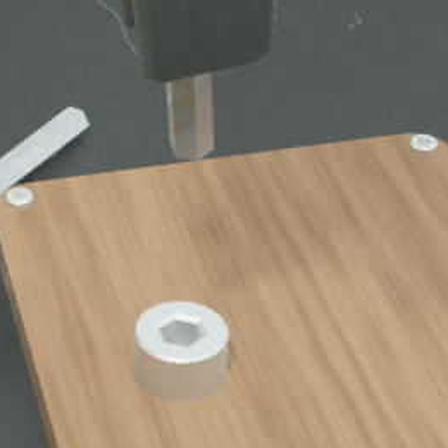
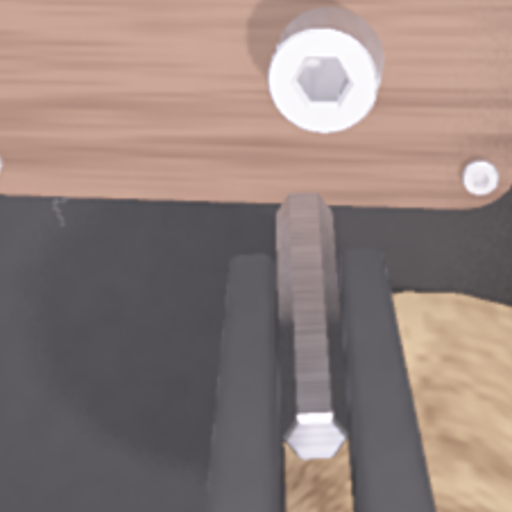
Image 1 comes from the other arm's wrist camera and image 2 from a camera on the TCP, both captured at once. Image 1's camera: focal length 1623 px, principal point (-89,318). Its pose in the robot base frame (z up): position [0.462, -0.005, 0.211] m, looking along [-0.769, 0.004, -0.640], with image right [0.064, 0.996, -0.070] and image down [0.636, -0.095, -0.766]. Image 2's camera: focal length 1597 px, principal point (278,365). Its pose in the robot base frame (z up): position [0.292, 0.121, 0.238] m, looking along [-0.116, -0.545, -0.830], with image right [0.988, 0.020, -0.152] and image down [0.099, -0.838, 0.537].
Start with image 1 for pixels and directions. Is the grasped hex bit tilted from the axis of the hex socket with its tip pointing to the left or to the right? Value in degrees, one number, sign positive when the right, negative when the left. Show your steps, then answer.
Tip at (192,147)
10 mm back along its center line: (189,95)
If it were straight, that would be at (194,87)
The difference has a component of 5.2 px to the left
At about 7.4 px/mm, that's 5.2 / 7.4 = 0.7 mm
Its tail end leans asin(0.7 / 10) = 4° that way, so its tip points to the right
Answer: 4
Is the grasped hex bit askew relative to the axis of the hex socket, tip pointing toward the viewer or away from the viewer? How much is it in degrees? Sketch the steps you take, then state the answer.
Tip at (192,147)
10 mm back along its center line: (189,95)
If it were straight, that would be at (194,87)
The difference has a component of 7.4 px toward the viewer
At about 3.92 px/mm, that's 7.4 / 3.92 = 1.9 mm
Its tail end leans asin(1.9 / 10) = 11° that way, so its tip points away from the viewer
Answer: Away, 11 deg
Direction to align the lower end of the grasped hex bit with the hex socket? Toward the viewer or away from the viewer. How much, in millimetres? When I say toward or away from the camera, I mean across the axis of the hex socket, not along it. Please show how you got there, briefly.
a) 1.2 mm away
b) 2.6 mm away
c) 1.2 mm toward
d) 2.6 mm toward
Image 1: tip at (192,147), hex socket at (180,329)
Image 2: tip at (303,211), hex socket at (322,83)
Let g be the gap along the axis, d the offset away from image 1's camera, and s the offset to the right in image 1
s ≈ 0.4 mm
In image 1 it looks 25.7 mm out along the axis: 0.76 g + 0.65 d = 25.7
In image 2 it looks 2.6 mm across the axis (right is positive): -1.0 d - 0.04 s = 2.6
Solving: g = 36.1 mm, d = -2.6 mm
Answer: b
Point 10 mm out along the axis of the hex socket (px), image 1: (183,279)
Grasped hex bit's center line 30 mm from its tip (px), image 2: (313,382)
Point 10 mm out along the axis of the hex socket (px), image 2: (311,113)
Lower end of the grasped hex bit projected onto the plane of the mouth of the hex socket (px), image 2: (342,86)
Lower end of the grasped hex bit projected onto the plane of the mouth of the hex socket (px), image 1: (182,340)
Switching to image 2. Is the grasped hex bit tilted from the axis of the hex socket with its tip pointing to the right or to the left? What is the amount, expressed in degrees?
Left, 11 deg
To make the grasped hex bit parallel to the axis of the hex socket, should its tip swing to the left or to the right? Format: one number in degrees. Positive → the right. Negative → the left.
11
